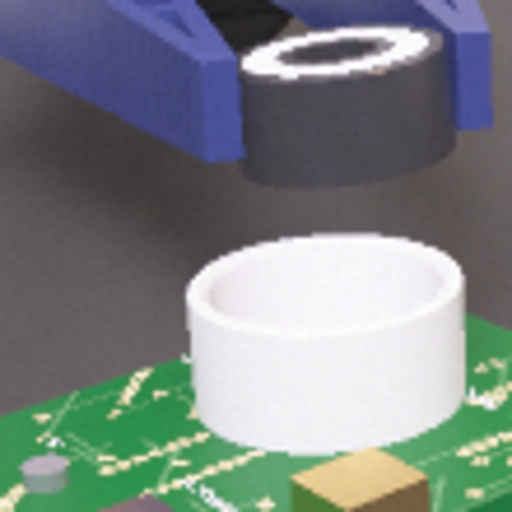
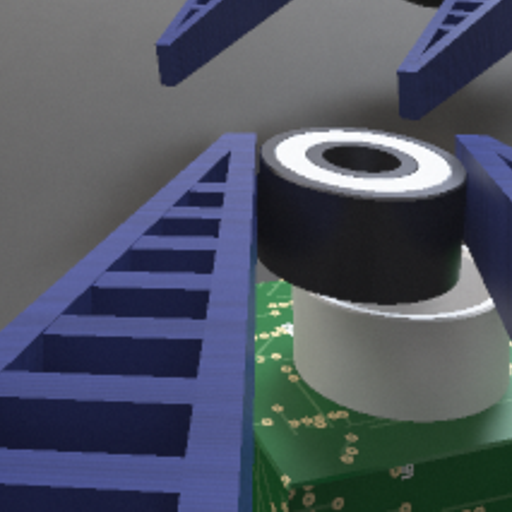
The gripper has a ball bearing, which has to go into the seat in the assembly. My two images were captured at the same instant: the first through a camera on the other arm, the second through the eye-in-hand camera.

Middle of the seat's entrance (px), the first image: (325, 279)
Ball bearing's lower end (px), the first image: (348, 154)
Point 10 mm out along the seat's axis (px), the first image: (320, 200)
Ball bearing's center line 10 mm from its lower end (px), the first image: (338, 78)
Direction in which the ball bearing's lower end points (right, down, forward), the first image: [0.11, 0.96, 0.26]
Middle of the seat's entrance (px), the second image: (397, 270)
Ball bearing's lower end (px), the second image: (355, 254)
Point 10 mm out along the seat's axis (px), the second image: (397, 207)
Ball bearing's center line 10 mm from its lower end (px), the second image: (359, 184)
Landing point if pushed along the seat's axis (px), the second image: (356, 322)
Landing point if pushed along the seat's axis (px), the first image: (352, 225)

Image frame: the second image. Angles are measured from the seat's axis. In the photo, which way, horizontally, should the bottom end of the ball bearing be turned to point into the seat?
Right

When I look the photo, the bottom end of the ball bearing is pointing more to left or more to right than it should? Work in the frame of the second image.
left

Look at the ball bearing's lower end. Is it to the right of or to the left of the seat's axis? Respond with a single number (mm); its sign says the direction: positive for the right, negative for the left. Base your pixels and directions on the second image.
-6.0

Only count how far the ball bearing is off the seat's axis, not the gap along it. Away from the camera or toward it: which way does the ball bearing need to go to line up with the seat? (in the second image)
away

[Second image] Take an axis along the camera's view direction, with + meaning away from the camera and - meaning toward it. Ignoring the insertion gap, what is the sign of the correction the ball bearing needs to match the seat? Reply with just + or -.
+

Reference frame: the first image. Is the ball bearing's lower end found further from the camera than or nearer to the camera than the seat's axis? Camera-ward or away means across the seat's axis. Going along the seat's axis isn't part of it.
Further

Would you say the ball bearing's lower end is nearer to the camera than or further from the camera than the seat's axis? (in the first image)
Further

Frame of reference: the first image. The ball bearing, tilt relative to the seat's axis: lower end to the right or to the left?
Right

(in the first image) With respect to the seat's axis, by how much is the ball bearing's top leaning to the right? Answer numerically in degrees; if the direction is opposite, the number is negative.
-4
